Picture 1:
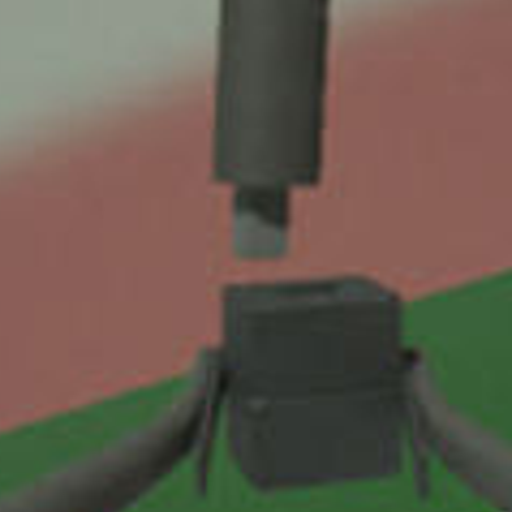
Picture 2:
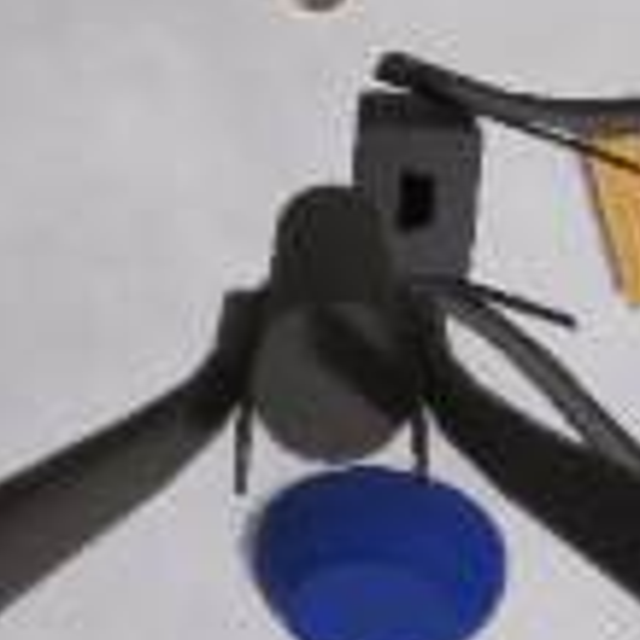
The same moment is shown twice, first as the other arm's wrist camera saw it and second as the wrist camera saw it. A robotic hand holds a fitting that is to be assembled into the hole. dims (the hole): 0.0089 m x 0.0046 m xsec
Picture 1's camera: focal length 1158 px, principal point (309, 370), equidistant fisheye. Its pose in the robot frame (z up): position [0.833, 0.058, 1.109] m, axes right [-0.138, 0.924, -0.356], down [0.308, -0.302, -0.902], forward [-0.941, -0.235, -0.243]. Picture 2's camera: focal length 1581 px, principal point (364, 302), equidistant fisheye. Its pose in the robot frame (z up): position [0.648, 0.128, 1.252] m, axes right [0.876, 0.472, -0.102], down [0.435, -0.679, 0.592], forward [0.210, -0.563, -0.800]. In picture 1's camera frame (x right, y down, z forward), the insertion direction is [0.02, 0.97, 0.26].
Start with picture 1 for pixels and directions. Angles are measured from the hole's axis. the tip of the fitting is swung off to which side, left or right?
left
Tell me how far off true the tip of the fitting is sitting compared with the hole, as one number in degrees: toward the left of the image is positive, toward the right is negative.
4°
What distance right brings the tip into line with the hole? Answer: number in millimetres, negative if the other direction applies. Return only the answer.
+6
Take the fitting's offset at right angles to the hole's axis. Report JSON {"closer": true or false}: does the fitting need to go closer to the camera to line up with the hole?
{"closer": true}
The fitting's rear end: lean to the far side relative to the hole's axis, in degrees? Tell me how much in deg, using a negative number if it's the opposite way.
+1
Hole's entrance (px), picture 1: (309, 289)
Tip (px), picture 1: (263, 257)
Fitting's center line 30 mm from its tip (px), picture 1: (273, 34)
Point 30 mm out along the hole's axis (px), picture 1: (304, 52)
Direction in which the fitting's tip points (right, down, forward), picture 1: [-0.05, 0.97, 0.24]
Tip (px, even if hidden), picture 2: (330, 225)
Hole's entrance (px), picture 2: (416, 201)
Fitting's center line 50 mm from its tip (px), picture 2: (332, 325)
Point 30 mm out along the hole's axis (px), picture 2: (430, 268)
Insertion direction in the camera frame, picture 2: [-0.02, -0.31, 0.95]
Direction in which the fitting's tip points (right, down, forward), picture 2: [-0.02, -0.24, 0.97]
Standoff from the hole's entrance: 3 mm
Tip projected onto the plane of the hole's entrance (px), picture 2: (330, 220)
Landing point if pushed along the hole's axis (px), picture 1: (263, 277)
